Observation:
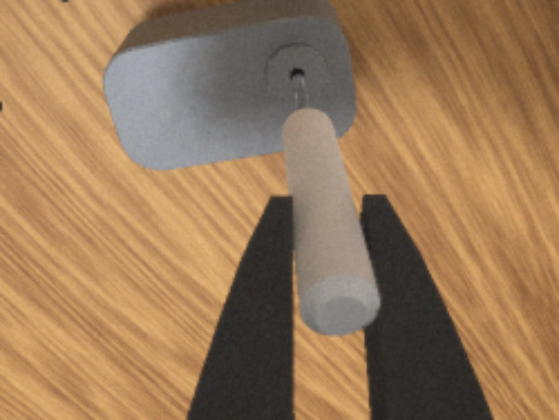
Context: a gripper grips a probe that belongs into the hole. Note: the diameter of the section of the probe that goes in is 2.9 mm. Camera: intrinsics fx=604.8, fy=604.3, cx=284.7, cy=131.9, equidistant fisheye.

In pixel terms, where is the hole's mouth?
[297, 75]
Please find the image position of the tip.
[297, 74]
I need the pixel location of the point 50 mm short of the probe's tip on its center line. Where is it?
[312, 158]
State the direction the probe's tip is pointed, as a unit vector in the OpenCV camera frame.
[-0.04, -0.42, 0.91]
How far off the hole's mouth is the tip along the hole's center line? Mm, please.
0.2 mm
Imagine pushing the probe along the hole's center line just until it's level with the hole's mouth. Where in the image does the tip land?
[297, 73]
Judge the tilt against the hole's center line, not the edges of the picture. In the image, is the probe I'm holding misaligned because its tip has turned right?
No
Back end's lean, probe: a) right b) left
a
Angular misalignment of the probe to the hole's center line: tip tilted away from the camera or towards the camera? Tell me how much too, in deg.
away, 2 deg
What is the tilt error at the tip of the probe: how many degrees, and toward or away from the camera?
2° away from the camera
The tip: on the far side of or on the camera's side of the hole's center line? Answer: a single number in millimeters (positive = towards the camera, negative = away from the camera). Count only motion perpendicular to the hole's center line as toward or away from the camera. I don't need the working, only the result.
0.5
